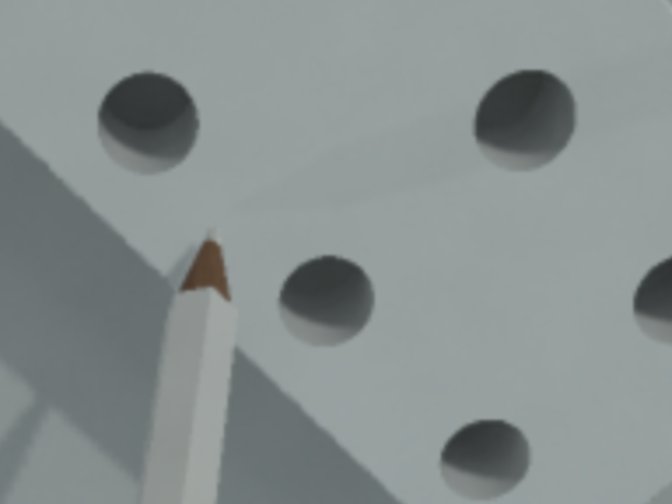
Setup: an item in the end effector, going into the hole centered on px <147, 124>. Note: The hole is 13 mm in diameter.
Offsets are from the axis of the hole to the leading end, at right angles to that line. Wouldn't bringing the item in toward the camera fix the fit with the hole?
Yes
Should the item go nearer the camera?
Yes
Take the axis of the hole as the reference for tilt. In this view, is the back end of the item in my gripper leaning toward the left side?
Yes
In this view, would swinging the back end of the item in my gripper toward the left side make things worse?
Yes
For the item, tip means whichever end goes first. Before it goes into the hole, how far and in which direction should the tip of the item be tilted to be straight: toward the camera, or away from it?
15° away from the camera
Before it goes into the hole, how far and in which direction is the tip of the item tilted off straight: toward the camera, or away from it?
15° toward the camera
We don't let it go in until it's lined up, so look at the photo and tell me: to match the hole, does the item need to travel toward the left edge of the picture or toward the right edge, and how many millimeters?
Toward the left edge, 7.4 mm
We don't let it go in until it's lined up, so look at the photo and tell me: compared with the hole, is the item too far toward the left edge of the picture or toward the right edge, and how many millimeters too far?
Toward the right edge, 7.4 mm
